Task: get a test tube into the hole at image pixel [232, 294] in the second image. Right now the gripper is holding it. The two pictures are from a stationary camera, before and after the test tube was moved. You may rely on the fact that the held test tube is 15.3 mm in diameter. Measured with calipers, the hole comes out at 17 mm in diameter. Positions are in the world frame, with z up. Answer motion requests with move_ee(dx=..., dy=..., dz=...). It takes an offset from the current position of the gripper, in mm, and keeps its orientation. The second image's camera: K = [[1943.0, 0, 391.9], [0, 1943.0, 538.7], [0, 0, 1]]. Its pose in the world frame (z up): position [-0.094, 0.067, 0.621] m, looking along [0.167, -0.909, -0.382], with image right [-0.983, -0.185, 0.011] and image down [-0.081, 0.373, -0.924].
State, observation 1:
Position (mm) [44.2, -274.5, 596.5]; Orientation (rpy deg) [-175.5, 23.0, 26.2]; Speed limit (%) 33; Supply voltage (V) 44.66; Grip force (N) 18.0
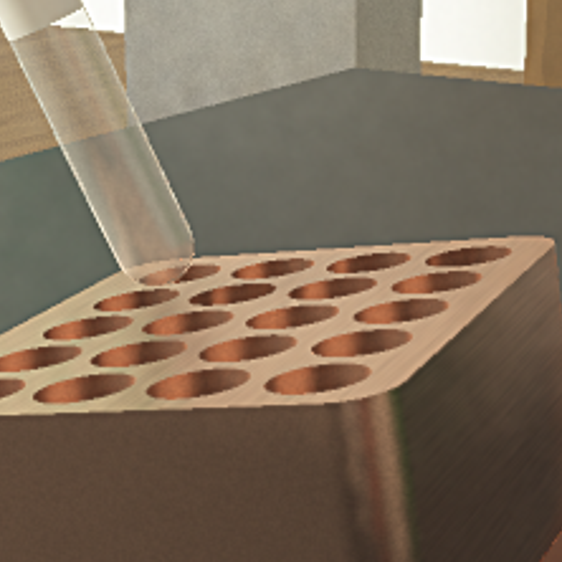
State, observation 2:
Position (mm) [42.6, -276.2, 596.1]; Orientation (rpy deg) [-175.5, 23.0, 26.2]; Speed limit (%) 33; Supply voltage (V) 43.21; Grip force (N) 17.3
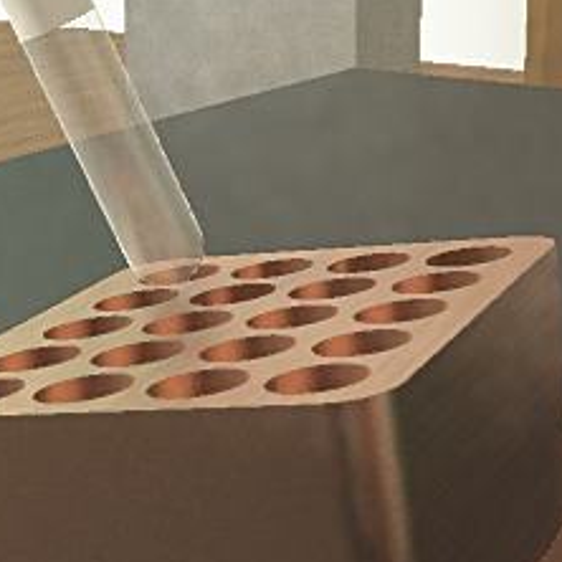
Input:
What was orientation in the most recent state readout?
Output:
[-175.5, 23.0, 26.2]
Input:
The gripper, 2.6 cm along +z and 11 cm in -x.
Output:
move_ee(dx=-110.0, dy=0.0, dz=26.0)
